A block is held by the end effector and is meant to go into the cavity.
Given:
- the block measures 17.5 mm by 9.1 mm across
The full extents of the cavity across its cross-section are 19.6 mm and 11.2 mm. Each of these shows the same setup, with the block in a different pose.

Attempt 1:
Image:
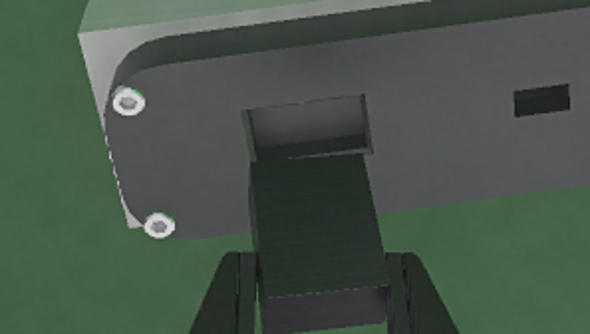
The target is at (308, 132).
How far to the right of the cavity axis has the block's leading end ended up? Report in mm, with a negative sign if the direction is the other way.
-0.6
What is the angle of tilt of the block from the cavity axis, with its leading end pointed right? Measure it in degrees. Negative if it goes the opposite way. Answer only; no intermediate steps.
-7
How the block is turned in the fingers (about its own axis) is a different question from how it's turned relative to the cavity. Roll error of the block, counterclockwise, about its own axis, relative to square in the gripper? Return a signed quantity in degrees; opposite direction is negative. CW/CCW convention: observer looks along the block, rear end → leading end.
-1
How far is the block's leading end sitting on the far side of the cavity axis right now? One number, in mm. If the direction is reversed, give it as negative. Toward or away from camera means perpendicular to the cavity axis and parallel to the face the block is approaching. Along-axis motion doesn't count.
-5.8
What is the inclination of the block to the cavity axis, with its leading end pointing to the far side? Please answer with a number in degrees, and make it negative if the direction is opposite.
-12

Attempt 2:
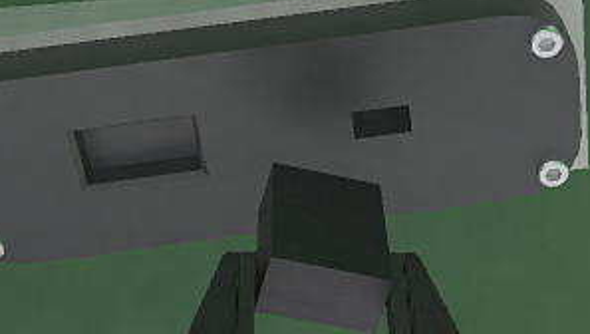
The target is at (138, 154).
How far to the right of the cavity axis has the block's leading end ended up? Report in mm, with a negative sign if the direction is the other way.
29.7
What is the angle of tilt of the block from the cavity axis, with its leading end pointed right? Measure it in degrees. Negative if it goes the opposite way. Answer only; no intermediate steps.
0
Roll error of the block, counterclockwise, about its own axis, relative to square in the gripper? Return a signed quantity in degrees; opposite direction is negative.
-12
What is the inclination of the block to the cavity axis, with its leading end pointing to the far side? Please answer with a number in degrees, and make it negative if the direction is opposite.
7

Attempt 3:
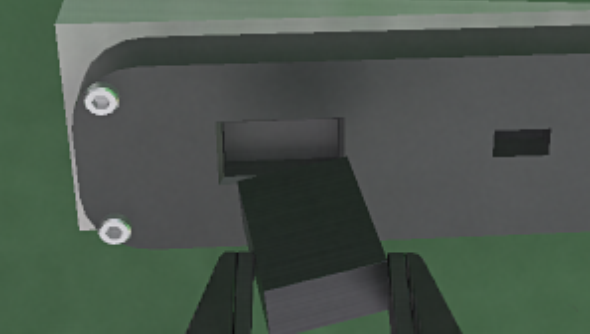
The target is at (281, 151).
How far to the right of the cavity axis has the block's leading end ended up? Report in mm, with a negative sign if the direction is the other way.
2.3
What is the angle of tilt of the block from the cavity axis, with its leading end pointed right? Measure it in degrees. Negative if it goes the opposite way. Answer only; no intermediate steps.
-11
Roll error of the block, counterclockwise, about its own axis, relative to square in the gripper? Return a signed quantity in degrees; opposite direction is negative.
7
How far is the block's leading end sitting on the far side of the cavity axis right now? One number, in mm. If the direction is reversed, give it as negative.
-2.2

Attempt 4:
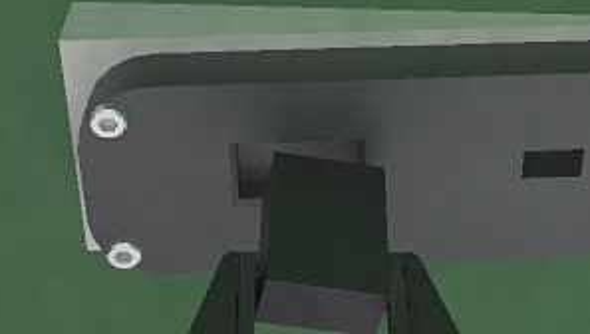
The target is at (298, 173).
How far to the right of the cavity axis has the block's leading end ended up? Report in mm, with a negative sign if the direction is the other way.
3.9
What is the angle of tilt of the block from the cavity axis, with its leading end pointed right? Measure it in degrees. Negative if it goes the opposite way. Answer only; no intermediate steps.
2
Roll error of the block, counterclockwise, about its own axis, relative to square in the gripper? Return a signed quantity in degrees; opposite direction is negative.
-9
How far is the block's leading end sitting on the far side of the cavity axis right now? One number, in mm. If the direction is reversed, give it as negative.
-1.2
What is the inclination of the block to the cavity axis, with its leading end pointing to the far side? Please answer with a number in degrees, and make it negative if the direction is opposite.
-7

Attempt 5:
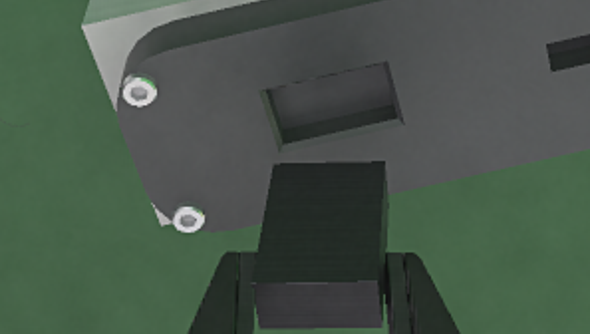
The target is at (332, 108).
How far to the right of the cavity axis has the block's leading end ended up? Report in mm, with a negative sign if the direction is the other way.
-0.8
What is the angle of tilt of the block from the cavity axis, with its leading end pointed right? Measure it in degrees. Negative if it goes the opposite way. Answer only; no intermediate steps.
7
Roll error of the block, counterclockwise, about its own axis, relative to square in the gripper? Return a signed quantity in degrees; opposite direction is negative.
9
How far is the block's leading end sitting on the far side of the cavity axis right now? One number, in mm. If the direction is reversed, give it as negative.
6.9
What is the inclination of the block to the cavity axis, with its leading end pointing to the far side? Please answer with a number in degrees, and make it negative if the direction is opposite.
-4

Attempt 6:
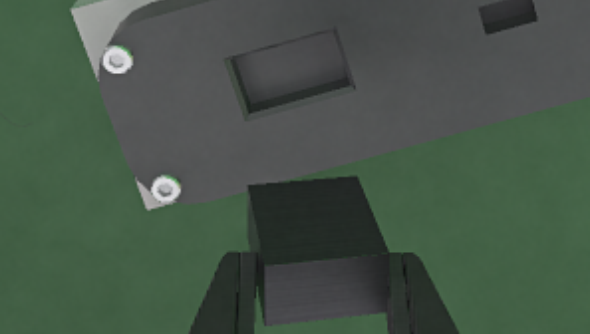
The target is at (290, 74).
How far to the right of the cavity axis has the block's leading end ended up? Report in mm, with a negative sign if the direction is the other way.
4.5
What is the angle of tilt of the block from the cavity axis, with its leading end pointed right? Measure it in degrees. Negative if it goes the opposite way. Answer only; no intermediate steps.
-11
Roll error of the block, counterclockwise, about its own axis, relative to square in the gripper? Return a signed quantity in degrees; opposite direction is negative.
2
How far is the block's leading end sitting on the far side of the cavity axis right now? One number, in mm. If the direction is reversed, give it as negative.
8.8
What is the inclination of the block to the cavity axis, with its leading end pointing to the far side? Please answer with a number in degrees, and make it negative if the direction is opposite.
4

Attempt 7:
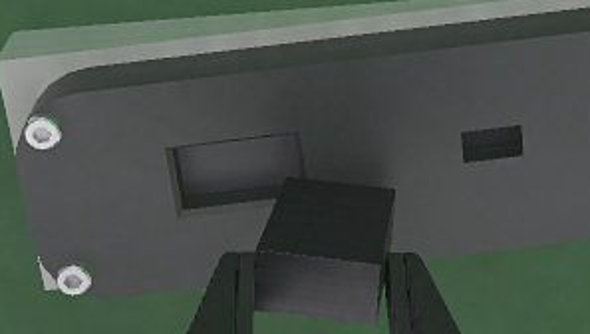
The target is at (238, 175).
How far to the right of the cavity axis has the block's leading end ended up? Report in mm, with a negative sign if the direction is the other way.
16.2
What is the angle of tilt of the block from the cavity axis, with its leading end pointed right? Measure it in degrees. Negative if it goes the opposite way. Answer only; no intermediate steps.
10
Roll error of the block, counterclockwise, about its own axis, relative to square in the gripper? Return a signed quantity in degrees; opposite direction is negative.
-1
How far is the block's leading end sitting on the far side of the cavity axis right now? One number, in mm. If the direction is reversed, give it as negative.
4.0
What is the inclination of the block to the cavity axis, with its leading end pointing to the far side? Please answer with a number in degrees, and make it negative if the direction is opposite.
7

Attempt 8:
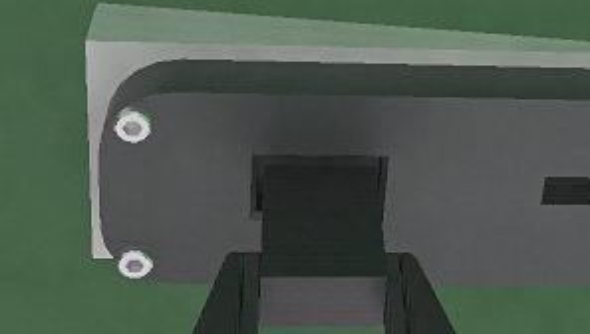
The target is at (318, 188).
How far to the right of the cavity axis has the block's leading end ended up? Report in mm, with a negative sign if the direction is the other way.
0.0
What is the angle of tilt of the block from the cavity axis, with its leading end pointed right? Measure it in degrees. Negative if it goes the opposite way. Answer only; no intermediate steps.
0
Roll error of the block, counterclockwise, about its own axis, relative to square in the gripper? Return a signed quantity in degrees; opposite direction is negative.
0
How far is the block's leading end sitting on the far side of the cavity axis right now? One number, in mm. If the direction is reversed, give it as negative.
0.0
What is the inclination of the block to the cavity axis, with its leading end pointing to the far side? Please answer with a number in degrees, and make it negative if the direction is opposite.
0
